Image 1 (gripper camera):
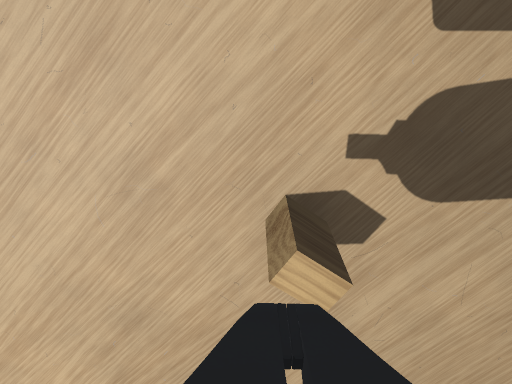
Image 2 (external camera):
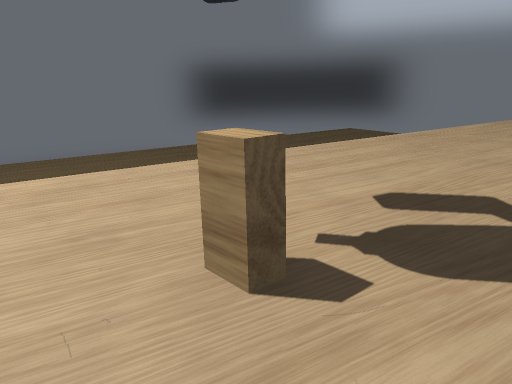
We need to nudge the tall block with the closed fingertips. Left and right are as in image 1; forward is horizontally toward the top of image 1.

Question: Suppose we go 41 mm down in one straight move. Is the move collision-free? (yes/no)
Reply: yes
